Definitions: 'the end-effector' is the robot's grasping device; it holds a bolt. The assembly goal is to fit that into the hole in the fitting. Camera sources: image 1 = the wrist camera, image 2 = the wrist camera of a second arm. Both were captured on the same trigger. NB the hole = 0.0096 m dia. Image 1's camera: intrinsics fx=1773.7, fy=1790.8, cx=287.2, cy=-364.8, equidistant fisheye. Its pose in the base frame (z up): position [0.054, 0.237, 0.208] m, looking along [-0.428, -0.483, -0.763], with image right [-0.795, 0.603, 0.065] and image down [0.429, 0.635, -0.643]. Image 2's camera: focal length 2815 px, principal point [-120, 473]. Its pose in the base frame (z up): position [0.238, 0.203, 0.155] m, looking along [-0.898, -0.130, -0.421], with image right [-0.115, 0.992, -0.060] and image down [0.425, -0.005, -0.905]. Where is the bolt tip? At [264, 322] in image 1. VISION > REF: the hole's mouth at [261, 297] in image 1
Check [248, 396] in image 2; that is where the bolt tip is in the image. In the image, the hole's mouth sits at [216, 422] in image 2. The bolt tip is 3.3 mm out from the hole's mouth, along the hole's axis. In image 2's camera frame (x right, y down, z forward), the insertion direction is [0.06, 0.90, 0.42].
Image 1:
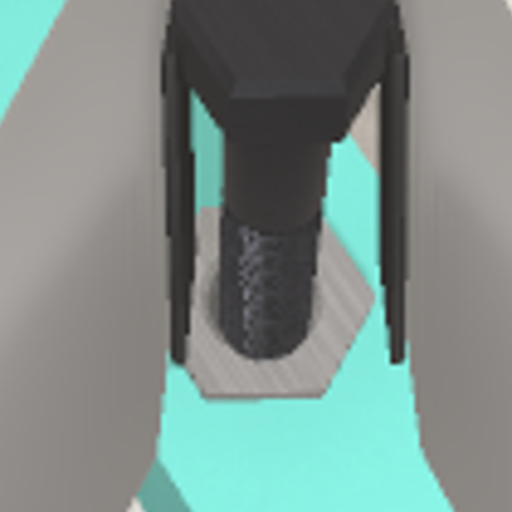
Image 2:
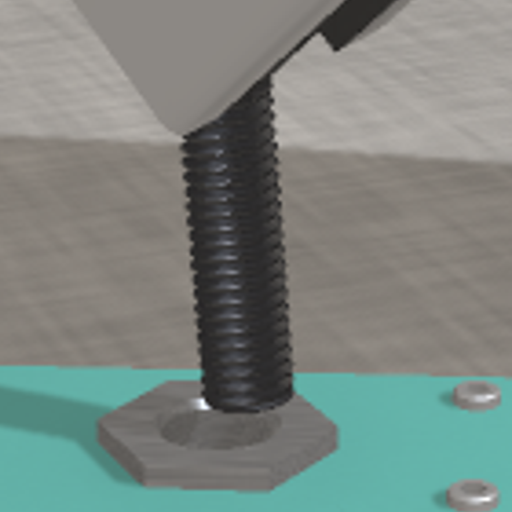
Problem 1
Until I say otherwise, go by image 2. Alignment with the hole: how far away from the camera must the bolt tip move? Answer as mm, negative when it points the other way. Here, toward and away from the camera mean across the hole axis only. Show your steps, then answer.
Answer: Image 2: tip at [248, 396], hole at [216, 422]
Image 1: tip at [264, 322], hole at [261, 297]
Let g be the gap along the axis, d the offset away from image 2's camera, and s the offset to the right in image 2
s ≈ 2.7 mm
In image 2 it looks 2.2 mm out along the axis: 0.91 g + 0.41 d = 2.2
In image 1 it looks 0.6 mm across the axis (right is positive): 0.7 d + 0.72 s = 0.6
Solving: g = 3.3 mm, d = -1.9 mm
So: +1.9
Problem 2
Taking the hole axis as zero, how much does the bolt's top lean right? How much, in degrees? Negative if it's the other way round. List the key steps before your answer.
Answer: Tip at [248, 396]
20 mm back along its center line: [230, 171]
If it were straight, that would be at [247, 171]
The difference has a component of 16.7 px left
At about 12.37 px/mm, that's 16.7 / 12.37 = 1.4 mm
Its top leans asin(1.4 / 20) = 4° that way, so its tip points right
So: -4
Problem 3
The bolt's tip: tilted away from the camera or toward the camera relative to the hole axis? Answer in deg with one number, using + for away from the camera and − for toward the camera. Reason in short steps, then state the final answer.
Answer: If it were straight, the bolt would be seen about 66° from end-on
It's seen about 67° from end-on
Its top leans 67 - 66 = 1° away from the camera, so its tip points toward the camera
So: -1
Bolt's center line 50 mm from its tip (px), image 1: [284, 26]
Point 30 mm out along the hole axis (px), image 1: [282, 168]
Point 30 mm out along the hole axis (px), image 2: [213, 85]
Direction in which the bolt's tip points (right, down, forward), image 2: [0.13, 0.91, 0.40]
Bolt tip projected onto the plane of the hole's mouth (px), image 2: [249, 432]
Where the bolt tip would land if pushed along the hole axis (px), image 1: [262, 333]
